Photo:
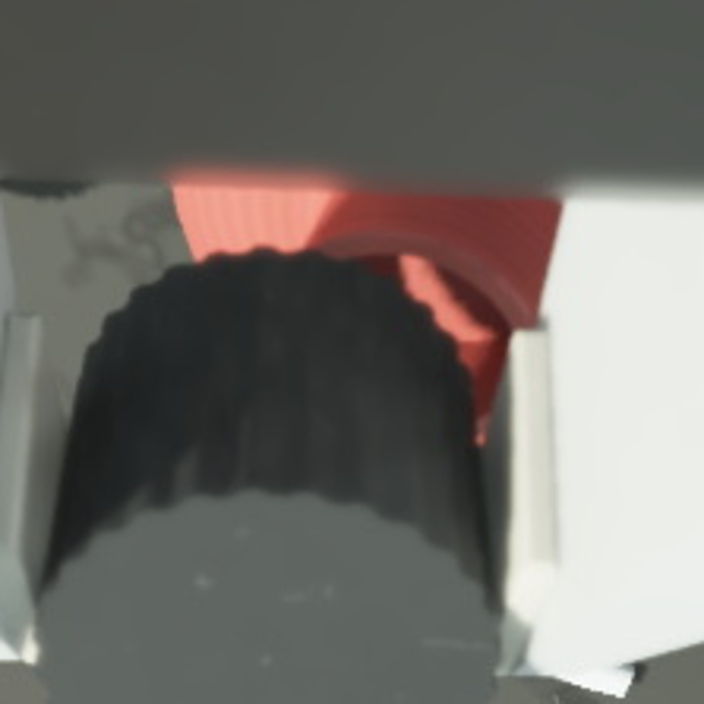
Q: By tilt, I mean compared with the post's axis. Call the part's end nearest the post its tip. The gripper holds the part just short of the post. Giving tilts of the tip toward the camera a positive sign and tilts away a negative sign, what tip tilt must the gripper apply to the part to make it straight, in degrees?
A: +12.9°
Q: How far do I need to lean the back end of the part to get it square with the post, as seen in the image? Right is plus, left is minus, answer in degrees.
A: -15.6°
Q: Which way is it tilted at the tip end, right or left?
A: left
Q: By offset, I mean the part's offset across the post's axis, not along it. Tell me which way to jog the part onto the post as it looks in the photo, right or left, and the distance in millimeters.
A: Right, 7.7 millimeters
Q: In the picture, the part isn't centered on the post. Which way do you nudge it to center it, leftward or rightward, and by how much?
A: Rightward, 7.7 mm
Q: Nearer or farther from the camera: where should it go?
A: farther
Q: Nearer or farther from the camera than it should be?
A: nearer
